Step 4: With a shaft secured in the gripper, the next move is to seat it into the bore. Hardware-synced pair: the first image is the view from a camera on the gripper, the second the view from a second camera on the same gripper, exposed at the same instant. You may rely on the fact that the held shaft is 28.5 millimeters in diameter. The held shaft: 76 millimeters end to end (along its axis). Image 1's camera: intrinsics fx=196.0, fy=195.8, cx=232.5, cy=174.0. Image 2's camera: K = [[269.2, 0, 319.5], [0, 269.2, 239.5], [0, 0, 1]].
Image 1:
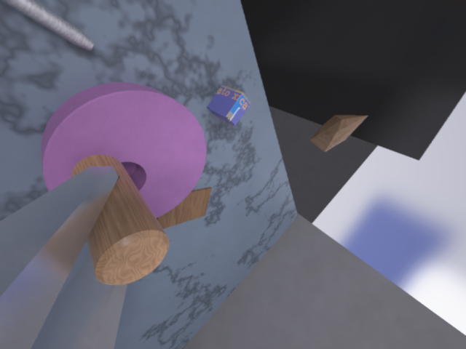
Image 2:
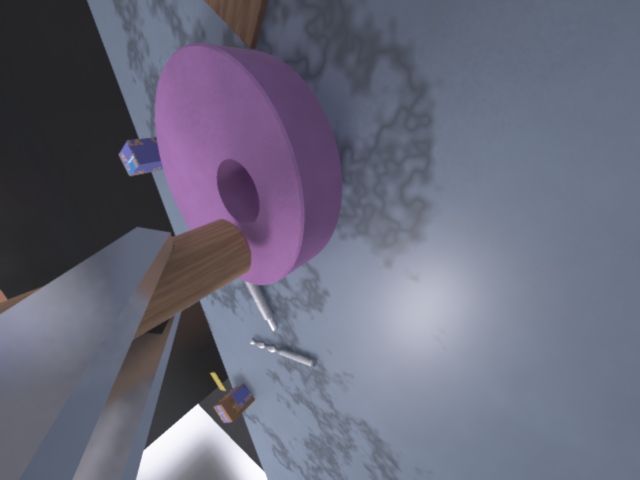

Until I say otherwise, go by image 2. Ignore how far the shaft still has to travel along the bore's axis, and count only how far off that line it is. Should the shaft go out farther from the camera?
No

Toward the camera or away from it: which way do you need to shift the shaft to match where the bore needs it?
Toward

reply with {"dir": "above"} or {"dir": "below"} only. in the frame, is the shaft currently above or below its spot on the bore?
{"dir": "below"}
